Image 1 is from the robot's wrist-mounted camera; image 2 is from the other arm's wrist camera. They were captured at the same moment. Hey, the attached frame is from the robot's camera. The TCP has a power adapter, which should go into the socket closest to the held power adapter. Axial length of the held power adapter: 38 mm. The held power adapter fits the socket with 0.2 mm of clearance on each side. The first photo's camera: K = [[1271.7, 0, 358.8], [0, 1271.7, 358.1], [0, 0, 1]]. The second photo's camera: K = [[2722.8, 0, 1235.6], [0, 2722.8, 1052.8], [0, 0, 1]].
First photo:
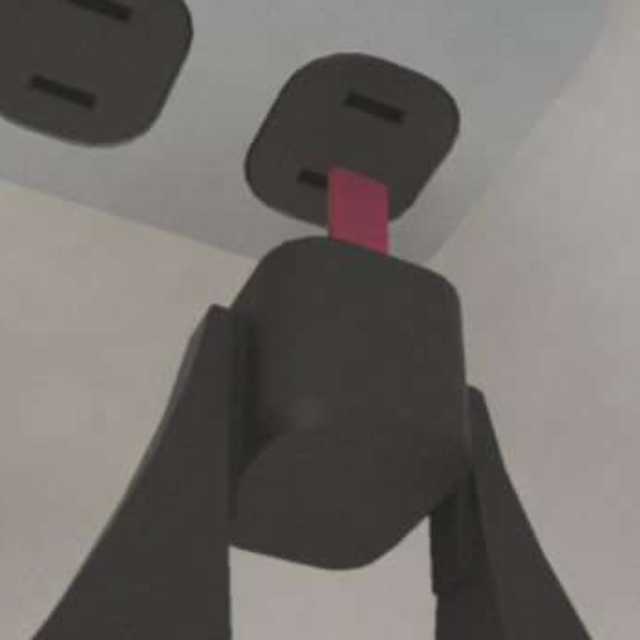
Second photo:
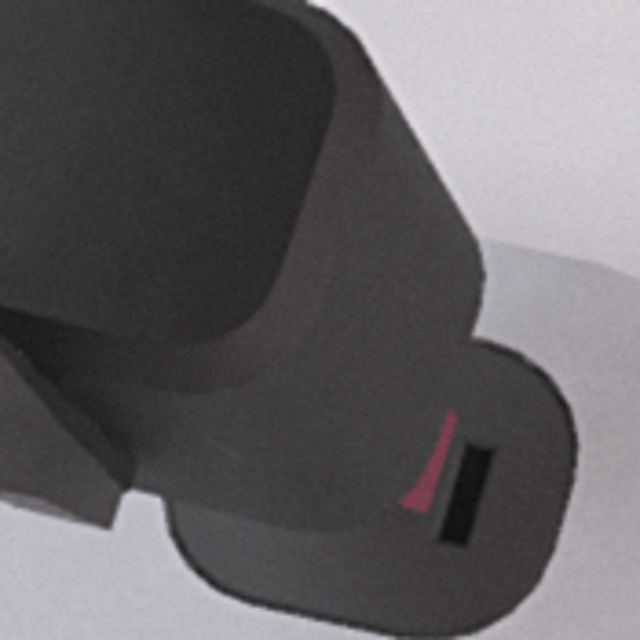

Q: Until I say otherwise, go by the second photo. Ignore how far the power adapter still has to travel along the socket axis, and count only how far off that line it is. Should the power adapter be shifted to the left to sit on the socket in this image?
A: Yes
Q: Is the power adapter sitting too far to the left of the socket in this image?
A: No
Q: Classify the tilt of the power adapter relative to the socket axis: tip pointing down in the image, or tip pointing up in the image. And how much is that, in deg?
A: 0 deg
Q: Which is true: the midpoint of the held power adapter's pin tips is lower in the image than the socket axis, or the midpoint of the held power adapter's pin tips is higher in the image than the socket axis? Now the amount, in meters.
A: lower, 0.0019 m
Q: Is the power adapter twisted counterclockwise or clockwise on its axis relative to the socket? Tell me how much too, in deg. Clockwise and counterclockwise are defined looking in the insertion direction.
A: clockwise, 1 deg
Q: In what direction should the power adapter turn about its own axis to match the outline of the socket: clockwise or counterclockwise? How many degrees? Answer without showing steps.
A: counterclockwise, 1 deg
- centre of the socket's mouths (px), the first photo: x=350, y=149
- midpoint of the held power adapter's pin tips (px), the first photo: x=331, y=215
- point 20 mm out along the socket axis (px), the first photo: x=350, y=278
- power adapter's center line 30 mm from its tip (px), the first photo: x=328, y=437
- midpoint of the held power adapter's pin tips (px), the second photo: x=333, y=440
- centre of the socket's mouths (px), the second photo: x=370, y=471
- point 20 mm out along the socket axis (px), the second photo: x=265, y=343
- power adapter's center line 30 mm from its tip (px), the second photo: x=144, y=214
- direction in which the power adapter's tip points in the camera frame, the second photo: [-0.01, 0.16, 0.99]
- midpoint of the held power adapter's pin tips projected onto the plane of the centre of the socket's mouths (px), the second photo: x=383, y=499
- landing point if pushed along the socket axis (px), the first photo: x=332, y=152
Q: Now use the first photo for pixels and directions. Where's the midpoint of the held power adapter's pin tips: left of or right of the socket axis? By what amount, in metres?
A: left, 0.0021 m
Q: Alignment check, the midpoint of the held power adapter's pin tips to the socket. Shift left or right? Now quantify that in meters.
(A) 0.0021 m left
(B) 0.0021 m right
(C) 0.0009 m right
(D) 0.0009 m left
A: B
